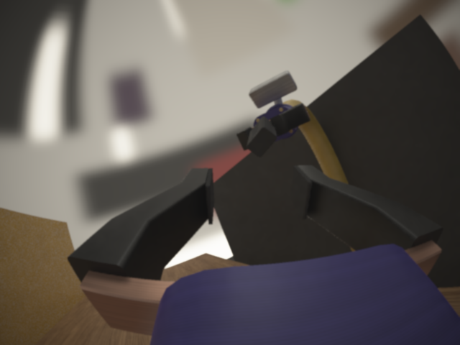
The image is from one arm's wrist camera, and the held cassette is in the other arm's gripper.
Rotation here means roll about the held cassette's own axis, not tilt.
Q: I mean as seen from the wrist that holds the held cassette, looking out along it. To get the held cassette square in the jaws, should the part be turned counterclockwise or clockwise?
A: counterclockwise
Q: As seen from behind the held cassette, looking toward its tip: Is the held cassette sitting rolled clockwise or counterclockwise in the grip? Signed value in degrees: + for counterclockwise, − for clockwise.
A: -24.1
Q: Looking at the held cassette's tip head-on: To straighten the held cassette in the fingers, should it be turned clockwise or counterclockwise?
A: clockwise
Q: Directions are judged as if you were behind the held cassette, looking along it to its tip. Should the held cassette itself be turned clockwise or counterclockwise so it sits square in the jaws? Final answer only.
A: counterclockwise
